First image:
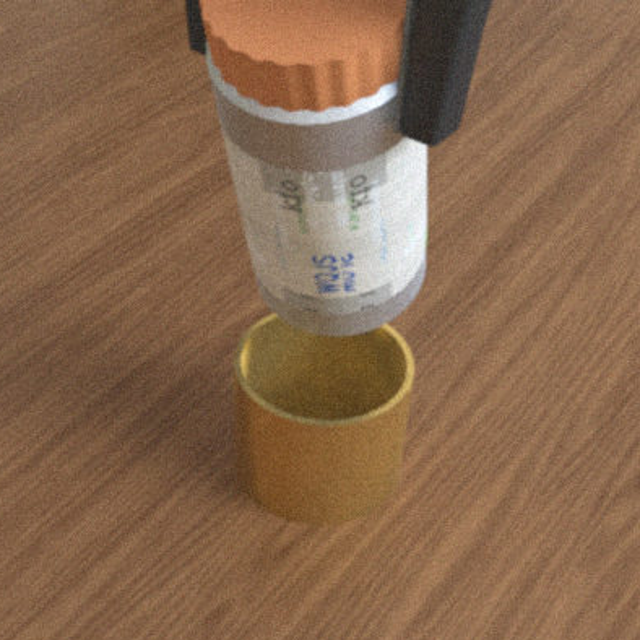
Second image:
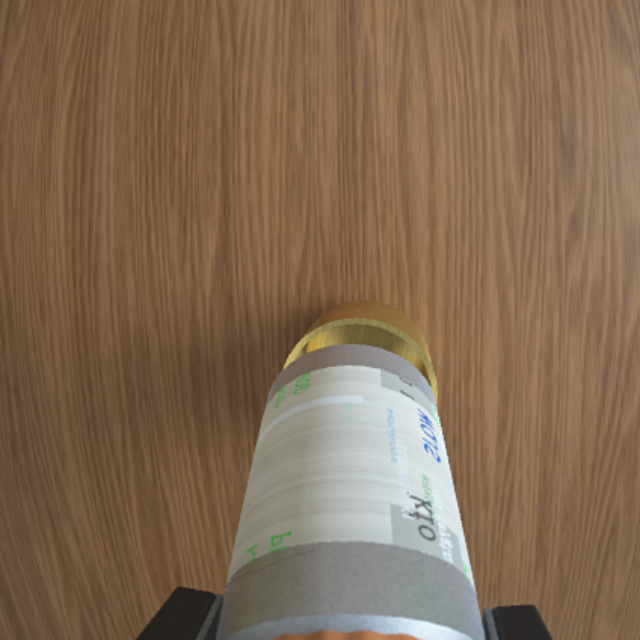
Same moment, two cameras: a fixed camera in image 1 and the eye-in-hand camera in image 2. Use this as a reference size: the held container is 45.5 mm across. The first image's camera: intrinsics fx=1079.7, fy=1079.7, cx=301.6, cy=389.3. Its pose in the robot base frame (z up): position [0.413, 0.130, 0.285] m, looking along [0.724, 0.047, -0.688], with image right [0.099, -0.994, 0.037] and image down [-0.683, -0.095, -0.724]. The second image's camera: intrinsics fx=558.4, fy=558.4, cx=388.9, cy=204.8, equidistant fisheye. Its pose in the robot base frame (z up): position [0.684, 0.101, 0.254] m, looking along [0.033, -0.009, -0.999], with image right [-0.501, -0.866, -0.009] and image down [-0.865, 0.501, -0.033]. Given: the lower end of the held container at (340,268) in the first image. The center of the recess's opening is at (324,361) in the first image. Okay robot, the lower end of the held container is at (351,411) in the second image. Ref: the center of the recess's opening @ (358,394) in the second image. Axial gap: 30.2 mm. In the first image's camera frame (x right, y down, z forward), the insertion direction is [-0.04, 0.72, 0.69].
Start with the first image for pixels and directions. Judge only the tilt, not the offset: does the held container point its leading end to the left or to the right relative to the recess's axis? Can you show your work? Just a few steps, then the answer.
Leading end at (340,268)
50 mm back along its center line: (326,138)
If it were straight, that would be at (353,99)
The difference has a component of 24.0 px to the left
At about 4.31 px/mm, that's 24.0 / 4.31 = 5.6 mm
Its rear end leans asin(5.6 / 50) = 6° that way, so its leading end points to the right
Answer: right
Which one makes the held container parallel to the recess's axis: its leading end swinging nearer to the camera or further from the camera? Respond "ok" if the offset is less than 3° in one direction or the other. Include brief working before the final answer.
If it were straight, the held container would be seen about 53° from end-on
It's seen about 36° from end-on
Its rear end leans 53 - 36 = 17° nearer to the camera, so its leading end points further from the camera
Answer: nearer
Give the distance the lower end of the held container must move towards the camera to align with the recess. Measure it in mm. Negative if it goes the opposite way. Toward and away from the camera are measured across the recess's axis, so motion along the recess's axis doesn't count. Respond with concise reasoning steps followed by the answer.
The first image: leading end at (340,268), recess at (324,361)
The second image: leading end at (351,411), recess at (358,394)
Let g be the gap along the axis, d the offset away from the first image's camera, and s the offset to the right in the first image
s ≈ 2.6 mm
In the first image it looks 25.0 mm out along the axis: 0.74 g + 0.67 d = 25.0
In the second image it looks 4.9 mm out along the axis: 0.31 g - 0.69 d - 0.66 s = 4.9
Solving: g = 30.2 mm, d = 4.0 mm
Answer: 4.0
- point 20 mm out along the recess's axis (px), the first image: (328,306)
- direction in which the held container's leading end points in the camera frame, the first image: [0.10, 0.50, 0.86]
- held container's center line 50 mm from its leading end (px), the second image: (350,556)
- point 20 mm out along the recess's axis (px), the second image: (353,415)
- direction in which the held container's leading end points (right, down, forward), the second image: [-0.05, -0.28, 0.96]
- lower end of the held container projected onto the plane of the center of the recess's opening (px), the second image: (358,381)
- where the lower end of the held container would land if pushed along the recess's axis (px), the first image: (333,352)
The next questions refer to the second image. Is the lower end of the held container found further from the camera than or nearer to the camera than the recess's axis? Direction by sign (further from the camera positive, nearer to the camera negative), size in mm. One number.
-4.6
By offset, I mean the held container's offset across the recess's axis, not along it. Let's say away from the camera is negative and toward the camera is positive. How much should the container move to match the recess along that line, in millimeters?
-4.6 mm
